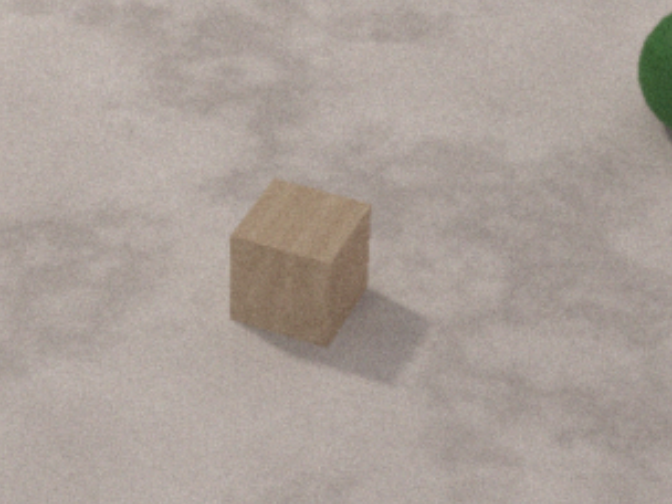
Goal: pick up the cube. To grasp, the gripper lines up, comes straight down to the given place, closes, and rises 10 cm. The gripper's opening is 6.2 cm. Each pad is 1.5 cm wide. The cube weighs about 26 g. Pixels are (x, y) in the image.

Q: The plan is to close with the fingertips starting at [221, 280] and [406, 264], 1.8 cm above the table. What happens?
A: It's held firmly, and lifts cleanly.
